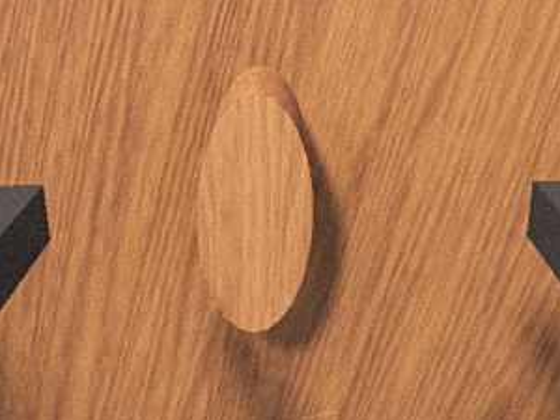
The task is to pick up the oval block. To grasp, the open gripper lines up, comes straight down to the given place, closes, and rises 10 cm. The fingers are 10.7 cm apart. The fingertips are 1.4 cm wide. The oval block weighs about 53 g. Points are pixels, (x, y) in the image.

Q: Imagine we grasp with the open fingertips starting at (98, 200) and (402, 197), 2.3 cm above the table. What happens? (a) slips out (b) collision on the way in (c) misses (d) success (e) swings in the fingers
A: d
